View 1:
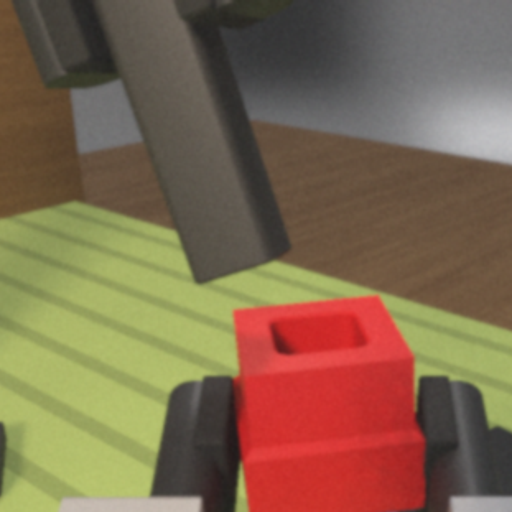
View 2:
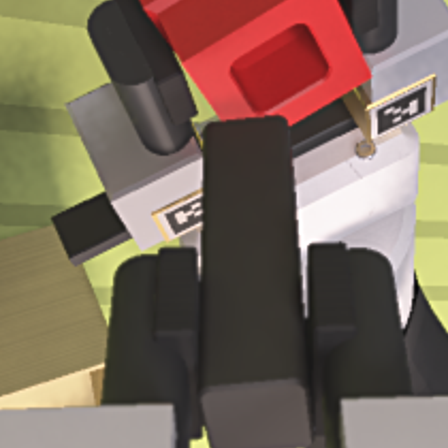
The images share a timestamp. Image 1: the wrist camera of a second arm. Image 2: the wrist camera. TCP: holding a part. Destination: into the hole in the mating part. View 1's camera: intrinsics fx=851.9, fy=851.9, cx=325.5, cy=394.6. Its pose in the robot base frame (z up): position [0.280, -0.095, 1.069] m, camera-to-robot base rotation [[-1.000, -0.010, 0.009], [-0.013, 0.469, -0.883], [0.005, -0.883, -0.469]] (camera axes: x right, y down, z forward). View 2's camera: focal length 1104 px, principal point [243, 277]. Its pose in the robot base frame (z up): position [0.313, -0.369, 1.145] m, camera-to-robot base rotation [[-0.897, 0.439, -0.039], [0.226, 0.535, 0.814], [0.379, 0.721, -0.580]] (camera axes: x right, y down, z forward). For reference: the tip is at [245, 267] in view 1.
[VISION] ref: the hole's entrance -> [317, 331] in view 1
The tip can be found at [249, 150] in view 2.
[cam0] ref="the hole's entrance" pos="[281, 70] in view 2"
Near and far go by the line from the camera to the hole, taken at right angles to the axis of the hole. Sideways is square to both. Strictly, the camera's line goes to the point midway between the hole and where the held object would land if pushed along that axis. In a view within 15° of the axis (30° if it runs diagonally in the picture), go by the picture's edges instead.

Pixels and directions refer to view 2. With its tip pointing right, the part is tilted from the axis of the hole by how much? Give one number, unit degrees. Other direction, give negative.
14
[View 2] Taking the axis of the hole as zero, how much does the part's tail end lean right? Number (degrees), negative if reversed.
-14
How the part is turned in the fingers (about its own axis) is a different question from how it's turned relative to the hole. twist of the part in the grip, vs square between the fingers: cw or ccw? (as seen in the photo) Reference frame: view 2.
ccw
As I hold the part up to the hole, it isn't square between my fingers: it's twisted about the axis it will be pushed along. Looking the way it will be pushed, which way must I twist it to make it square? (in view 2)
Clockwise
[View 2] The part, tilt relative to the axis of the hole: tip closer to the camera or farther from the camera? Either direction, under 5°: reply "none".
Farther
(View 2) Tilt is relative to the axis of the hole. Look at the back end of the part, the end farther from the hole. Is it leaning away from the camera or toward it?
Toward it
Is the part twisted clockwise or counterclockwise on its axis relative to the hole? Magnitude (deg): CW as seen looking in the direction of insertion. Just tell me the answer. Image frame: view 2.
Clockwise, 18°
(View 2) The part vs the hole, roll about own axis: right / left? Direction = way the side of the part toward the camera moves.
Right
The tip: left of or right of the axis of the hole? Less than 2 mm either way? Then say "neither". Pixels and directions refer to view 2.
Left
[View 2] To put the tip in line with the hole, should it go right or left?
Right
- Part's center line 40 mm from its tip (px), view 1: [159, 18]
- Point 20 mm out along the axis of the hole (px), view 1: [311, 218]
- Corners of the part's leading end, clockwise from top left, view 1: [196, 286], [221, 272], [291, 249], [272, 262]
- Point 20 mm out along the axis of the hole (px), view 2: [325, 148]
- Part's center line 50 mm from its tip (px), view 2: [256, 372]
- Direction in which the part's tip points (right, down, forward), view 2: [-0.01, -0.69, 0.73]
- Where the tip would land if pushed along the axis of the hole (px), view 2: [224, 101]
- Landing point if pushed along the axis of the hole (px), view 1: [252, 337]
